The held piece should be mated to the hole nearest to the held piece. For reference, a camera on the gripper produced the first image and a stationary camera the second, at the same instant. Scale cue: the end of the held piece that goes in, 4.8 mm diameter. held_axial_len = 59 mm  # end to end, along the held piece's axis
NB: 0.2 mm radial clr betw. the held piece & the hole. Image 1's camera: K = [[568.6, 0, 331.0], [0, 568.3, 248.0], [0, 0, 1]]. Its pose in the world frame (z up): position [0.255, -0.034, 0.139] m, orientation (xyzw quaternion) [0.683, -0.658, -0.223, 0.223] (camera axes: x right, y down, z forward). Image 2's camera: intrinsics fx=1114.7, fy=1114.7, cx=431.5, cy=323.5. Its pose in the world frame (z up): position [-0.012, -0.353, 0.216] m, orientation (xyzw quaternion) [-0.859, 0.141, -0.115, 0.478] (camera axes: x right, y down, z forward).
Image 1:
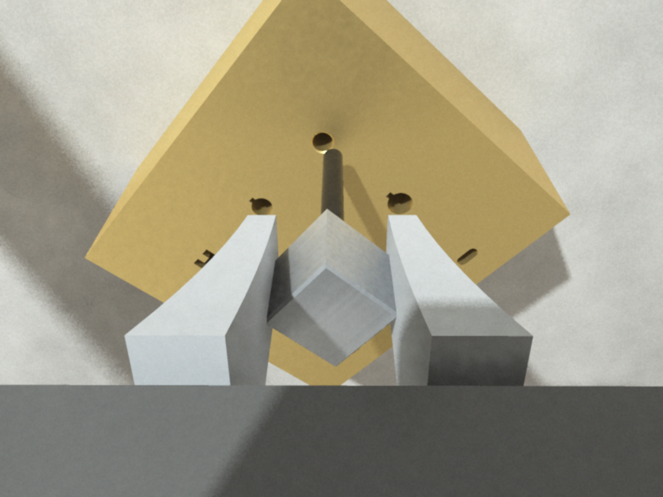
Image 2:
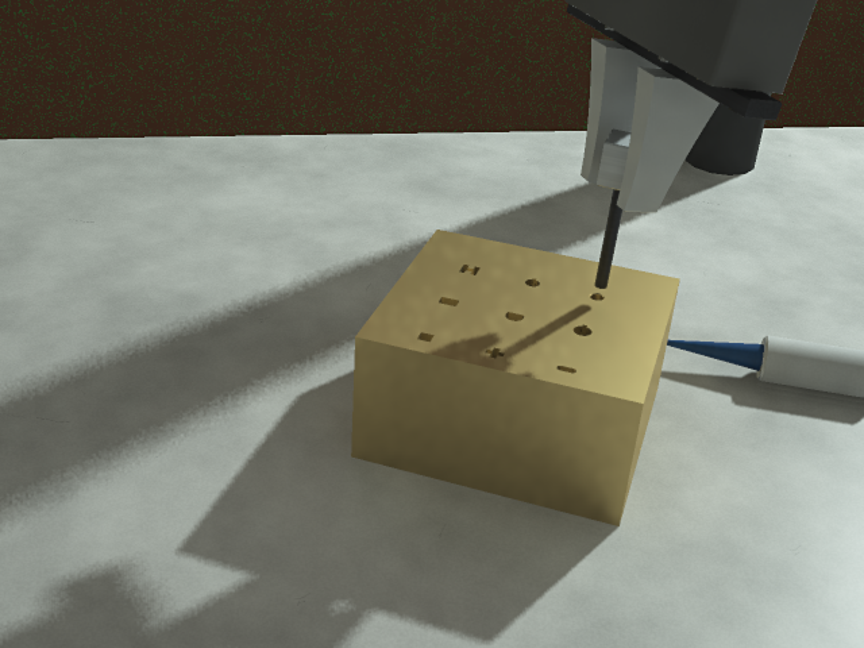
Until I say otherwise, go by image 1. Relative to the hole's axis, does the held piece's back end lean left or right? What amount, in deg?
0 degrees
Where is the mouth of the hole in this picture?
[322, 142]
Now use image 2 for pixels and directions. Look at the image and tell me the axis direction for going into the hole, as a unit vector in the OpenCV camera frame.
[-0.06, 0.85, 0.52]
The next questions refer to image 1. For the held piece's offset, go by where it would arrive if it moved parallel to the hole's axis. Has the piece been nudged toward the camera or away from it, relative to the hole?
Away from it
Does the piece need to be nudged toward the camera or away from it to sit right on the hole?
Toward it
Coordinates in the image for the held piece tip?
[332, 157]
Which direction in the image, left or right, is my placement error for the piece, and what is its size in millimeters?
Right, 3 mm
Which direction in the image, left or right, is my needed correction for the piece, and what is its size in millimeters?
Left, 3 mm
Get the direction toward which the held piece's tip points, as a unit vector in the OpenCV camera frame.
[0.01, -0.57, 0.82]
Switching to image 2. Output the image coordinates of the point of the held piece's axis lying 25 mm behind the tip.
[612, 226]
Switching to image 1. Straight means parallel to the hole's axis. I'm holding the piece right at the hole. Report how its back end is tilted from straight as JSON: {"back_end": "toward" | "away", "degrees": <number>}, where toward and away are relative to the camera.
{"back_end": "toward", "degrees": 2}
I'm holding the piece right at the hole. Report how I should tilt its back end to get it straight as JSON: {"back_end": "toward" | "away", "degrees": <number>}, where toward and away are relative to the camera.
{"back_end": "away", "degrees": 2}
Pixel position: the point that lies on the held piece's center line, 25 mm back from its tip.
[332, 210]
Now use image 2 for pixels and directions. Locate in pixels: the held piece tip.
[600, 285]
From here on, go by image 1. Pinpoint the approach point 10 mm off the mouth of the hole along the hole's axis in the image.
[321, 161]
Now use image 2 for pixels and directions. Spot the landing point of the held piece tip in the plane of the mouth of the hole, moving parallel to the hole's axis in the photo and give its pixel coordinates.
[598, 300]
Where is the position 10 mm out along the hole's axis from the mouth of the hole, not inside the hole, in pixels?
[600, 273]
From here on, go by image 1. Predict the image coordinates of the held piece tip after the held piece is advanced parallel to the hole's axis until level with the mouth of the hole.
[333, 145]
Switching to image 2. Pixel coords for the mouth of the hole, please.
[596, 296]
